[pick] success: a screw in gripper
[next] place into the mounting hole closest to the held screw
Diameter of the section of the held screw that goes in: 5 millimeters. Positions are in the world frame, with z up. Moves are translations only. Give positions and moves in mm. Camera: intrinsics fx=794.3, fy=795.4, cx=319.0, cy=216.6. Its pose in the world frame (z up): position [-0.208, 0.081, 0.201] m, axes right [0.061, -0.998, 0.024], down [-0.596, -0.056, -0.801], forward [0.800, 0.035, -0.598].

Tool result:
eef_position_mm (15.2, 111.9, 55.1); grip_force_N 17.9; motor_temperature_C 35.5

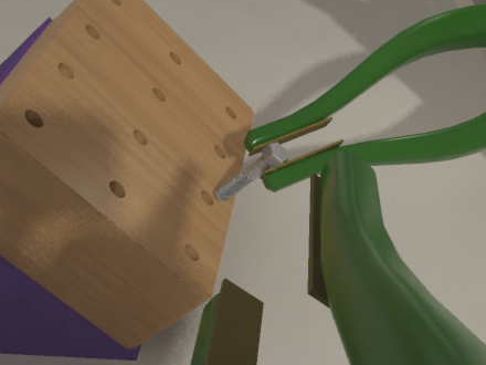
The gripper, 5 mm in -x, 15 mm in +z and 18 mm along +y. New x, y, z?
(10.2, 129.9, 70.1)
